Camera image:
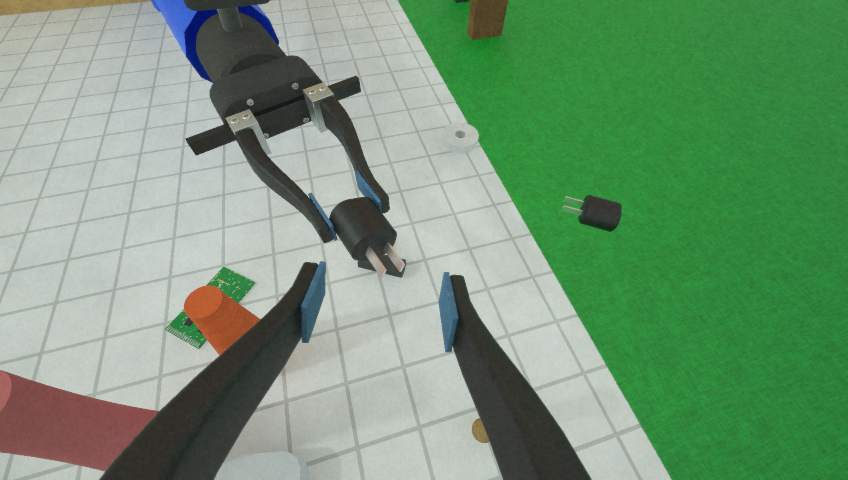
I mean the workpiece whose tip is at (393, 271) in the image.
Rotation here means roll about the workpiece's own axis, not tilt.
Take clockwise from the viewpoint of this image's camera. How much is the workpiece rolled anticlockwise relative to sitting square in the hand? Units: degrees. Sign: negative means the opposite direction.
-23.5
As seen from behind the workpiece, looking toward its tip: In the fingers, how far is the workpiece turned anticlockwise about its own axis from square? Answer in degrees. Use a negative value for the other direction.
23.5
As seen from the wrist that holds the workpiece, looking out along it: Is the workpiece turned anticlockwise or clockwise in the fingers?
Anticlockwise
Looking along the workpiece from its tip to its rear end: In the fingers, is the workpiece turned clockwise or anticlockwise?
Clockwise
